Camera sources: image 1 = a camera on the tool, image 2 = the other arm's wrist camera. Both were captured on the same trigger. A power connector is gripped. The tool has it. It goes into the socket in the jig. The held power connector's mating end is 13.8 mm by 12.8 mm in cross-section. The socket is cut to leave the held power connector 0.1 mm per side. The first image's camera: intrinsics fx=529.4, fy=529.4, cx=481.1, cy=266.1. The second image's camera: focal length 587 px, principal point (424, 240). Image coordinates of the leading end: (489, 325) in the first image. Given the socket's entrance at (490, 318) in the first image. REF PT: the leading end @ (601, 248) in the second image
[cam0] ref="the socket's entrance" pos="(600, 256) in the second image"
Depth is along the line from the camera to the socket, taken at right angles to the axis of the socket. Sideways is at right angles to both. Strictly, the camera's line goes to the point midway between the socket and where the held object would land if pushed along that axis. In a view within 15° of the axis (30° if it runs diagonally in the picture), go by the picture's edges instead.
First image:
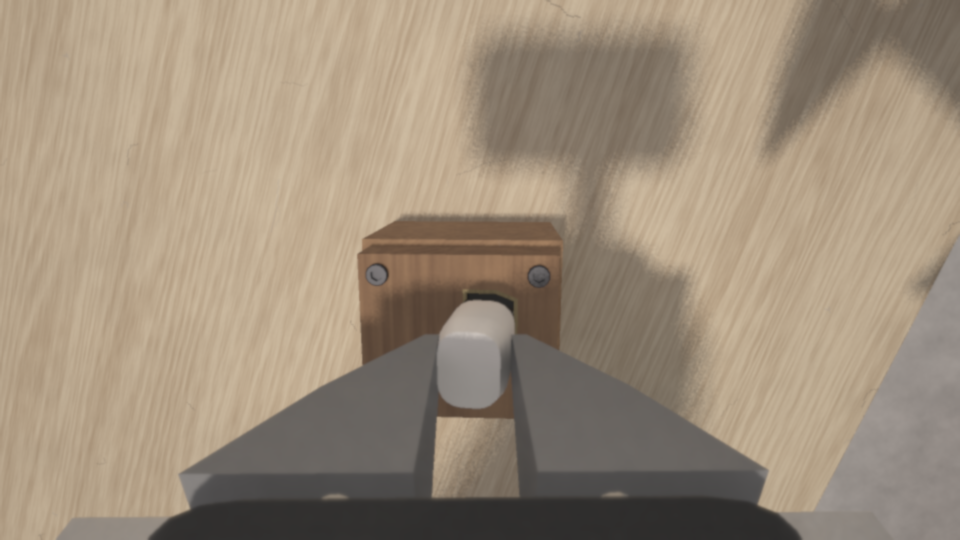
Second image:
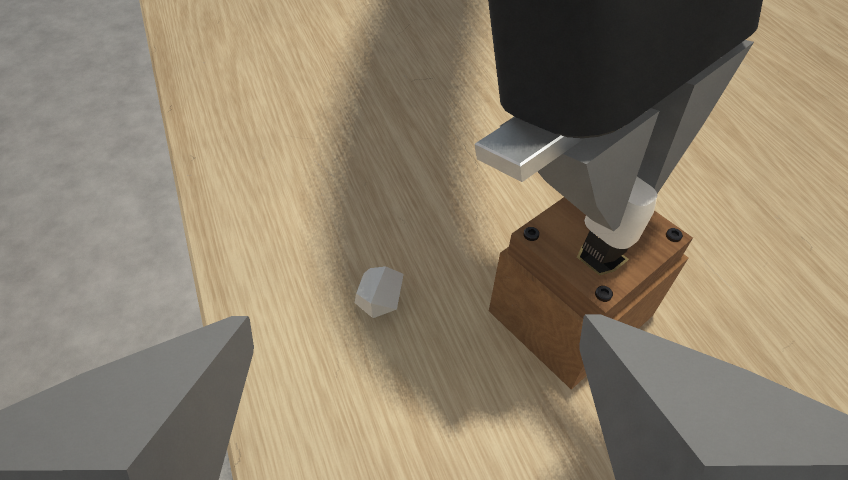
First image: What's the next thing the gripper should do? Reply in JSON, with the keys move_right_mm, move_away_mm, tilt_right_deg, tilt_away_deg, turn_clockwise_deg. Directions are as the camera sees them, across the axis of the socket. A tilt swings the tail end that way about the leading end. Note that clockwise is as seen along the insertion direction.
{"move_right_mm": 0.0, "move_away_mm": -0.7, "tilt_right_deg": 6, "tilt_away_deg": 0, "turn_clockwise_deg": 0}
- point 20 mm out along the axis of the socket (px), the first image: (487, 342)
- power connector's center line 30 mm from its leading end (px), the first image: (469, 367)
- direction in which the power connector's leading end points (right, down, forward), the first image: [0.15, -0.19, 0.97]
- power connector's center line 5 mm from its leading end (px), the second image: (606, 240)
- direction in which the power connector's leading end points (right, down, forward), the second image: [-0.10, 0.67, 0.74]
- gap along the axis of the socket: 4 mm
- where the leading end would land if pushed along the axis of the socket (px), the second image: (599, 255)
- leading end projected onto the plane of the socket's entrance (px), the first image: (489, 320)

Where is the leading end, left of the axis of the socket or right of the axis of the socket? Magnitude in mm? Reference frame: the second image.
left, 1 mm

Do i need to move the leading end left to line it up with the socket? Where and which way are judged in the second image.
no

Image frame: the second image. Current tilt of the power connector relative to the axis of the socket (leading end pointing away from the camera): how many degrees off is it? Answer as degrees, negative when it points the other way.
-5.6

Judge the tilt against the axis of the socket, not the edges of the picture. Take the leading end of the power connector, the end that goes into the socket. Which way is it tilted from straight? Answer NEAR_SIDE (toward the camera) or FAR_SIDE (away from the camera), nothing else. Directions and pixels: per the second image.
NEAR_SIDE
